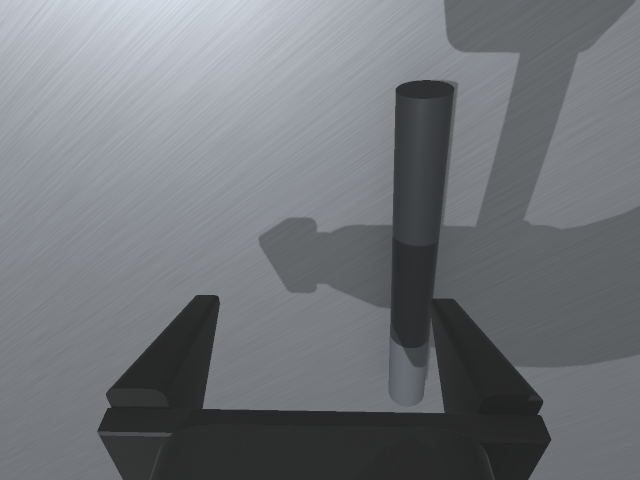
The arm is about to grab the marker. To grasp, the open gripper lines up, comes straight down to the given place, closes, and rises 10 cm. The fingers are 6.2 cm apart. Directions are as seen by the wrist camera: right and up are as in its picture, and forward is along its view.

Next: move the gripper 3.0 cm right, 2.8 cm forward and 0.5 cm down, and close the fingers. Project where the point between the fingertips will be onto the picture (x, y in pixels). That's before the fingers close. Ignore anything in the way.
(408, 304)

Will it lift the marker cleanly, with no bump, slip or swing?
No.

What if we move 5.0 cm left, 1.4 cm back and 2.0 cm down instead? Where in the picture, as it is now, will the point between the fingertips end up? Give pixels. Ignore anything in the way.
(135, 387)

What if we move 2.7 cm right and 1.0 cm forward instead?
(408, 297)

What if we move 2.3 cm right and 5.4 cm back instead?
(463, 347)

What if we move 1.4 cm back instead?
(325, 309)
